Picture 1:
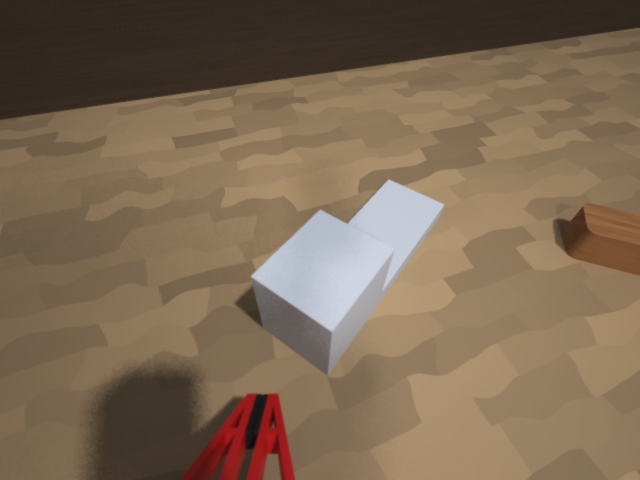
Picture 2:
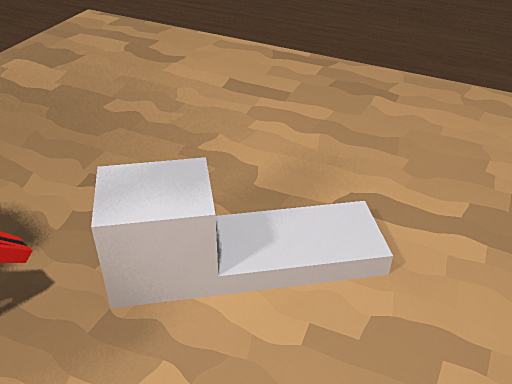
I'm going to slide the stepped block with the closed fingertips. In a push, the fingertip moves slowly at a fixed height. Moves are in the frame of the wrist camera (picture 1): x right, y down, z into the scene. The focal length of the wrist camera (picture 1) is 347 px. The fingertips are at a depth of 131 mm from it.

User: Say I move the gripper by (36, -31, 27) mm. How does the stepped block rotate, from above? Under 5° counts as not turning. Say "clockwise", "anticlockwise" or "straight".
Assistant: anticlockwise

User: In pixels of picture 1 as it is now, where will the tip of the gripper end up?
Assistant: (351, 304)
